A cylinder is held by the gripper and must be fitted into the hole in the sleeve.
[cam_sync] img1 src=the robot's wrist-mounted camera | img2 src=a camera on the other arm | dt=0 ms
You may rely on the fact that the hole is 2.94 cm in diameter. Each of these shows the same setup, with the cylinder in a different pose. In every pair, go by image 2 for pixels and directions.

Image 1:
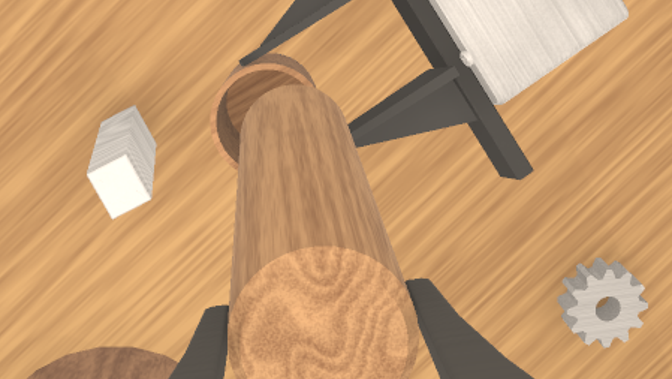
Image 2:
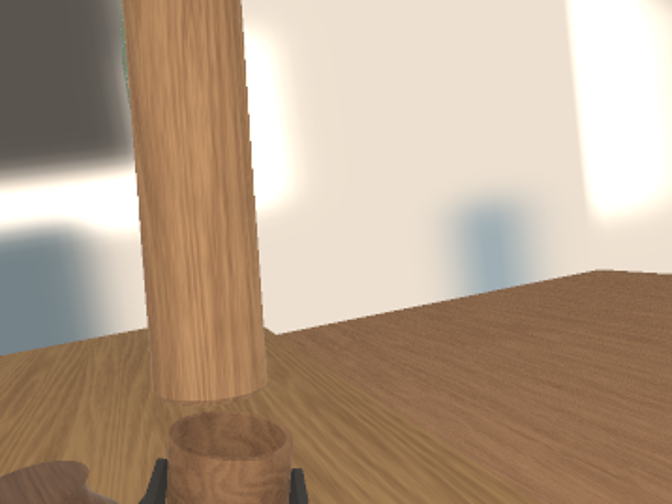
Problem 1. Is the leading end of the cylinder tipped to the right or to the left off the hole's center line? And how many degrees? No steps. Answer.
Right, 7°
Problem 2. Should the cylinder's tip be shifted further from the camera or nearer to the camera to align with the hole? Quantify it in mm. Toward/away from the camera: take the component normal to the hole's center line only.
Further, 5 mm
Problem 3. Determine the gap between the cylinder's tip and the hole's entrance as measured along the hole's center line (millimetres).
13 mm

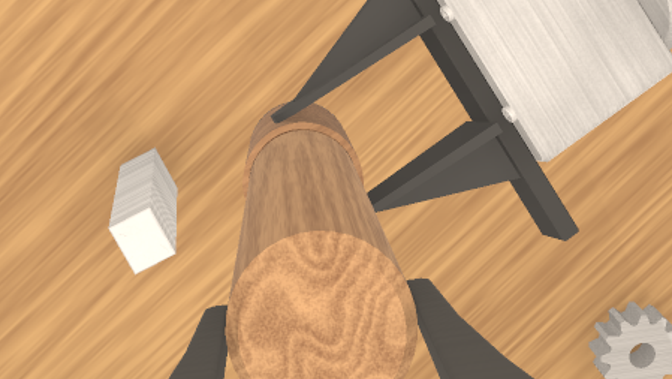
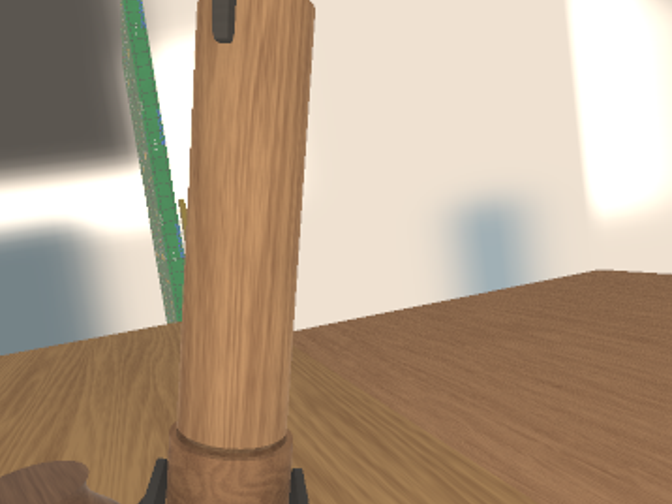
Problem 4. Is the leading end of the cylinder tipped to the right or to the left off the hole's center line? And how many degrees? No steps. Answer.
0°
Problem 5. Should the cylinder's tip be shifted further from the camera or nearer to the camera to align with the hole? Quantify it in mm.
0 mm
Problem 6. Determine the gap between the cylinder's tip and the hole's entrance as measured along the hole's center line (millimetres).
0 mm

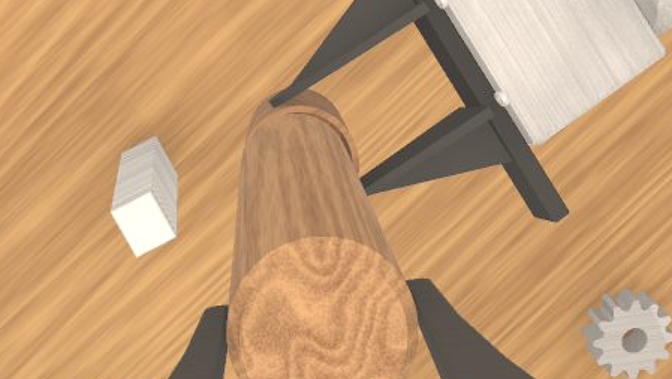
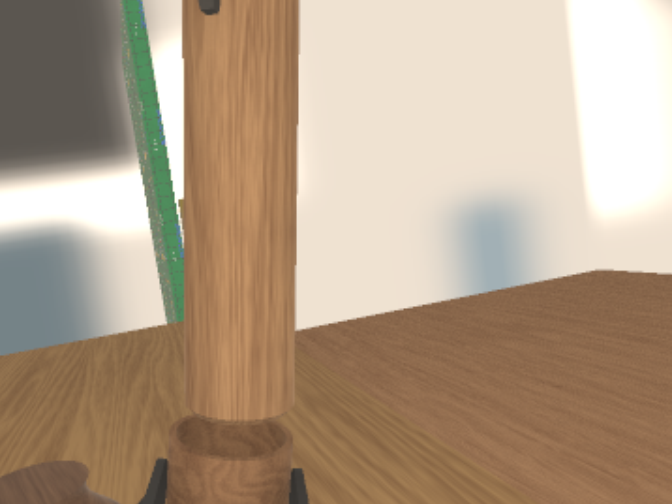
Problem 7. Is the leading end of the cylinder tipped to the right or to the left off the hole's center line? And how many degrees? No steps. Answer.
Right, 3°
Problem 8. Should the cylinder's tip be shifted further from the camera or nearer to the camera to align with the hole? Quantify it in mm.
Nearer, 1 mm
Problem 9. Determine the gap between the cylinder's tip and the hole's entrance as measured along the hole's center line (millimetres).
7 mm

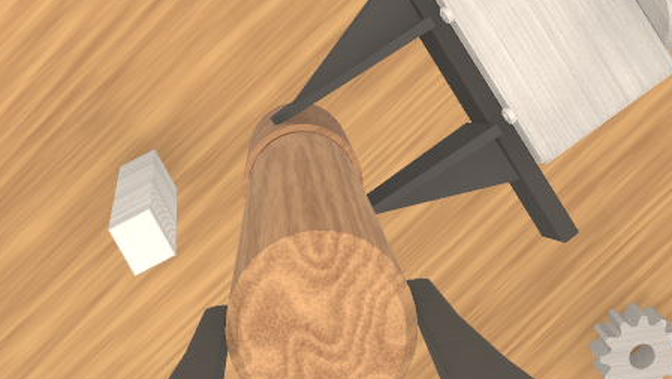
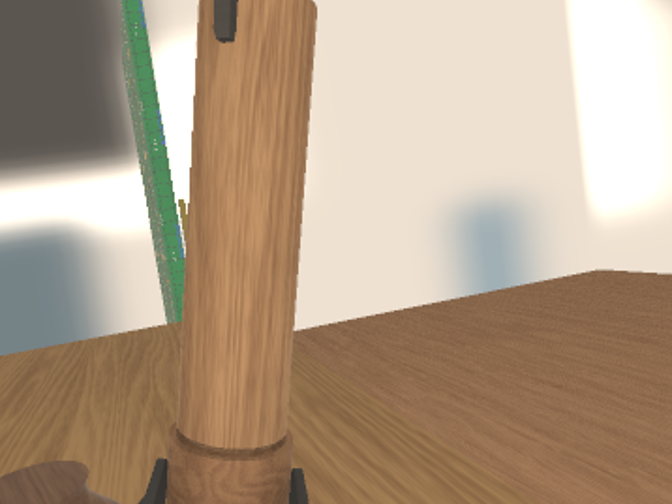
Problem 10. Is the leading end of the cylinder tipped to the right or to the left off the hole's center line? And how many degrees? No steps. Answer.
0°
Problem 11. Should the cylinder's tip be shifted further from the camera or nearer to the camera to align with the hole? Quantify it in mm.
0 mm
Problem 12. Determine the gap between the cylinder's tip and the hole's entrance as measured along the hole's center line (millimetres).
0 mm

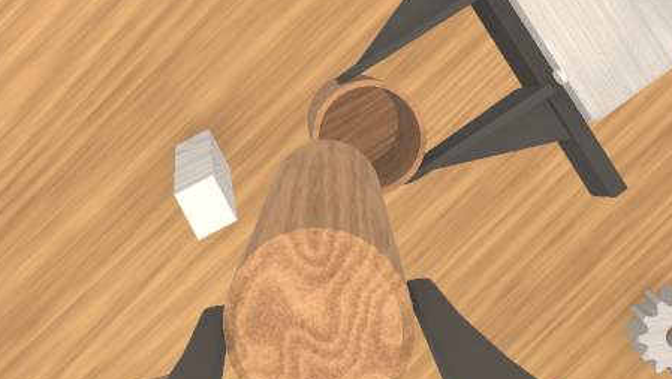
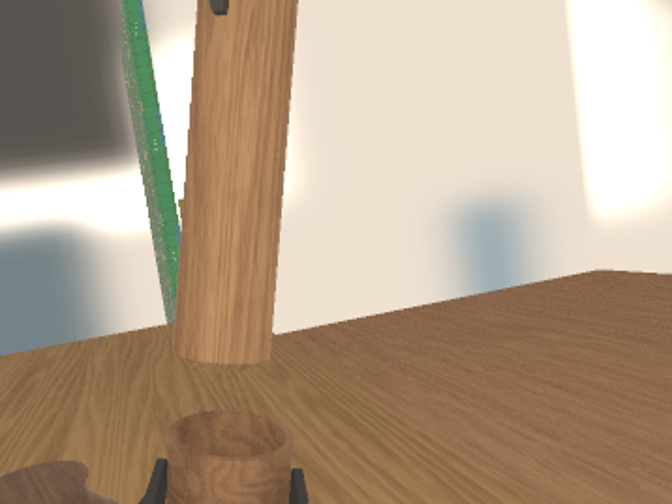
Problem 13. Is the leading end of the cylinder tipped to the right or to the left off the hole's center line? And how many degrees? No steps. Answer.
Left, 1°
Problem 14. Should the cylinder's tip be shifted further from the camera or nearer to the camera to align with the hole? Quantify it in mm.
Nearer, 18 mm
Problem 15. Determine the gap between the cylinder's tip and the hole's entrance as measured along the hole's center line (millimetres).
15 mm

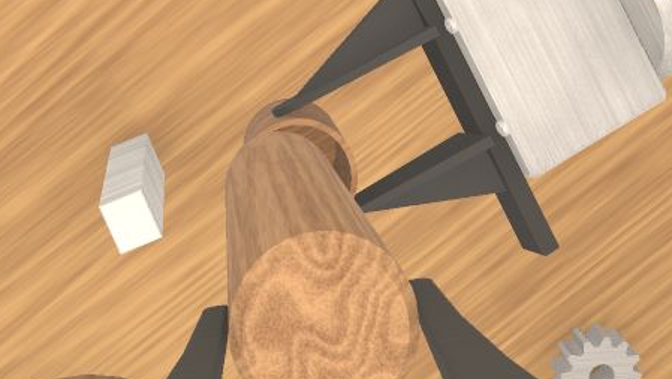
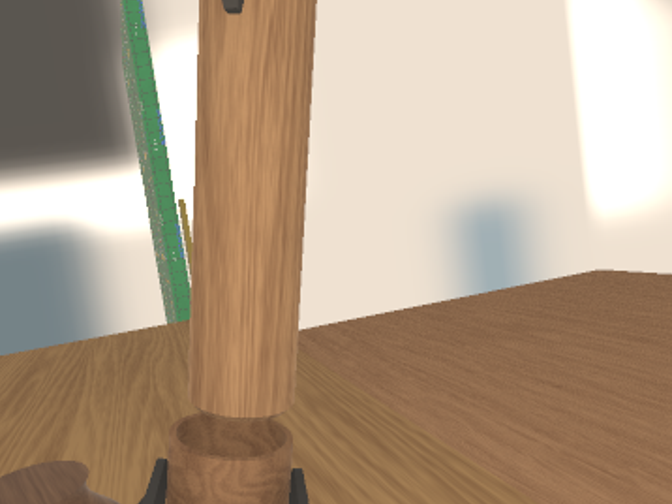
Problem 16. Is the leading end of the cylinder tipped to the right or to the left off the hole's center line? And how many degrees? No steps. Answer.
Right, 1°
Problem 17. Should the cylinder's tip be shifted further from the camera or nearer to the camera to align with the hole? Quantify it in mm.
Nearer, 5 mm
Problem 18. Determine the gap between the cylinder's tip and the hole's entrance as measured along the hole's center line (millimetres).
6 mm
